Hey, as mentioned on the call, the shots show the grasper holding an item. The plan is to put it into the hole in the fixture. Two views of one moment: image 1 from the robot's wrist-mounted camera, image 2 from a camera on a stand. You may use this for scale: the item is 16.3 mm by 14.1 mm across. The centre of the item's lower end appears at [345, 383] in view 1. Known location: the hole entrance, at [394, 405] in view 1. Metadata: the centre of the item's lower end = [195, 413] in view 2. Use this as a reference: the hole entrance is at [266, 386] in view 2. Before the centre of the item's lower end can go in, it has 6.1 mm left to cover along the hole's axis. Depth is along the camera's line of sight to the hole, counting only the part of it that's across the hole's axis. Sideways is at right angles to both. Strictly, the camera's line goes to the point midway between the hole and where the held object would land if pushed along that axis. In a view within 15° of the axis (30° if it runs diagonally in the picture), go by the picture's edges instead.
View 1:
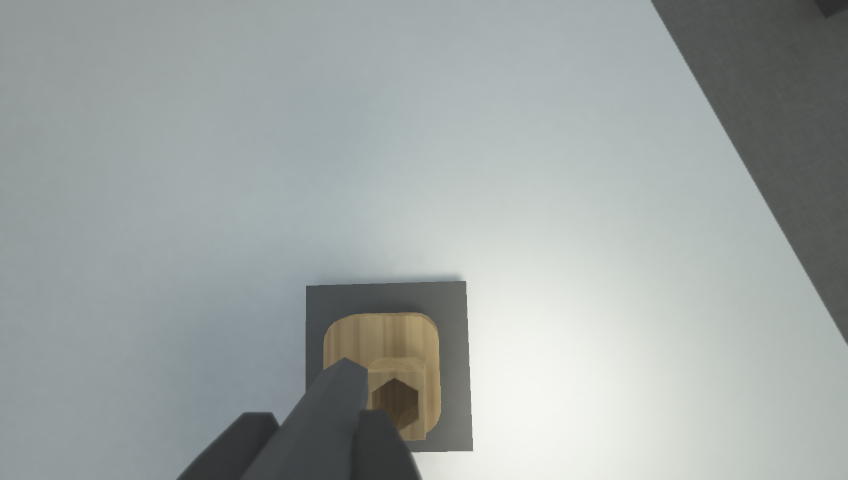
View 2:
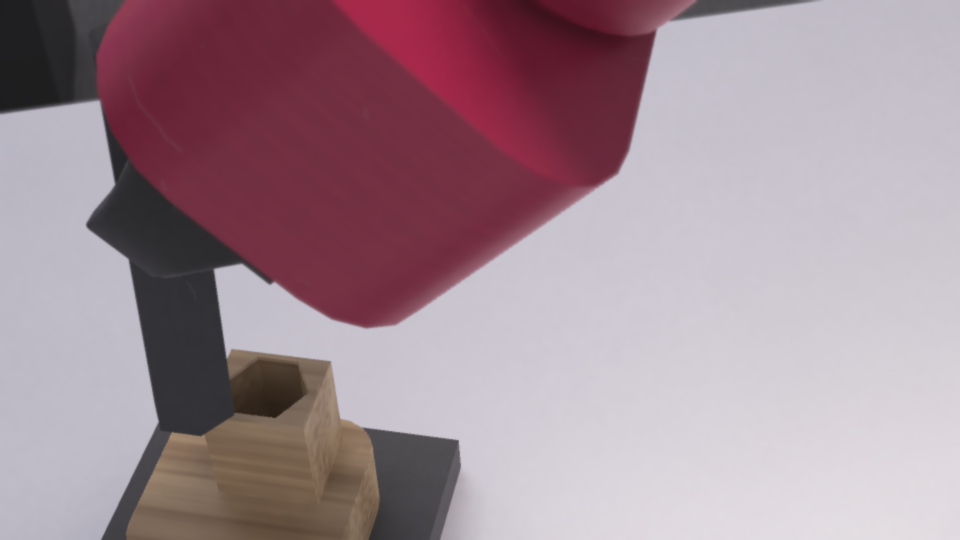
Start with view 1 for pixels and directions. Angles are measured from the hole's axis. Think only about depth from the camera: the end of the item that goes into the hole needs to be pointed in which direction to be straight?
Toward the camera
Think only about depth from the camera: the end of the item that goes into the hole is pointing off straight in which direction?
Away from the camera
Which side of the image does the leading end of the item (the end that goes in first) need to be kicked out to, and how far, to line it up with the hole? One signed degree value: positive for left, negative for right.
-6°
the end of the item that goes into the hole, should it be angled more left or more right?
right
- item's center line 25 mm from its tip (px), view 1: [334, 409]
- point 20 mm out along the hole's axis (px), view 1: [386, 429]
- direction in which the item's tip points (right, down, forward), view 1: [-0.10, 0.12, 0.99]
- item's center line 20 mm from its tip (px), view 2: [181, 331]
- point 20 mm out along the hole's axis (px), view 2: [251, 315]
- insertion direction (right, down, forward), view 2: [0.04, 0.74, 0.67]
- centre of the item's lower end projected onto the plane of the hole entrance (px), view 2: [200, 434]
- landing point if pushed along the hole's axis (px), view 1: [349, 378]
